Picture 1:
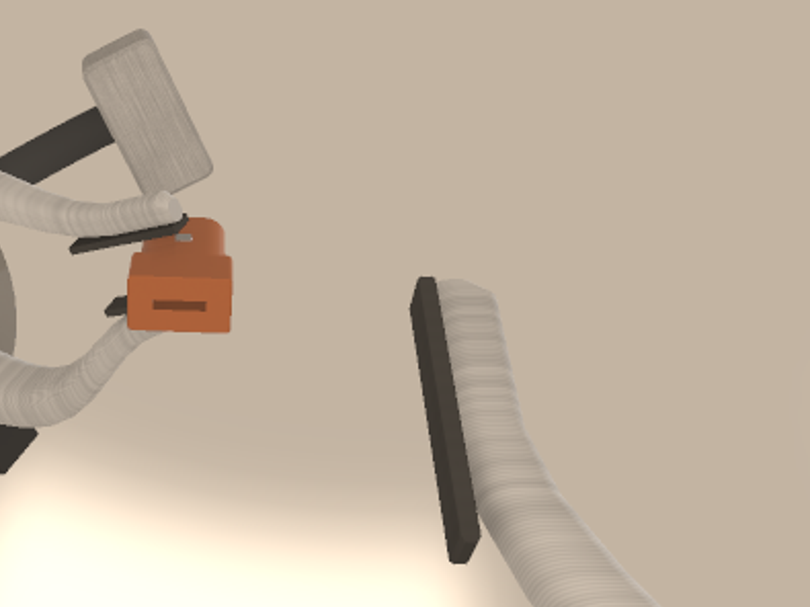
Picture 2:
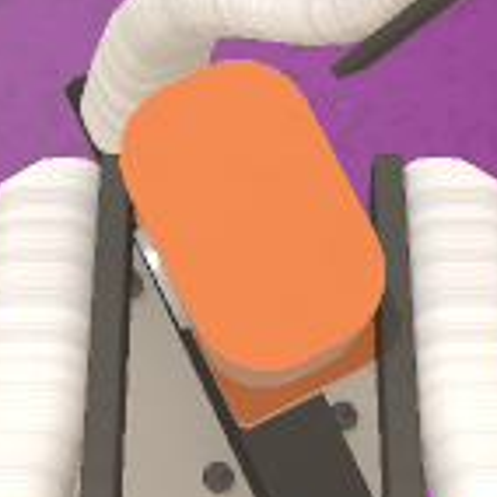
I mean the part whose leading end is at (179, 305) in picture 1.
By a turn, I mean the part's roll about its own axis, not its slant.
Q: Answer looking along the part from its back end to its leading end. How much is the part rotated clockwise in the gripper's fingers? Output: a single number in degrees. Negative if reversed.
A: -27
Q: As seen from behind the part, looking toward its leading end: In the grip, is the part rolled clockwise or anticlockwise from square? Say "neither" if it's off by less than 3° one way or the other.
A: anticlockwise
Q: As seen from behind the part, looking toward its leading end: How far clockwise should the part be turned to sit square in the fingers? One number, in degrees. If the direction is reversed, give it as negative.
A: 27
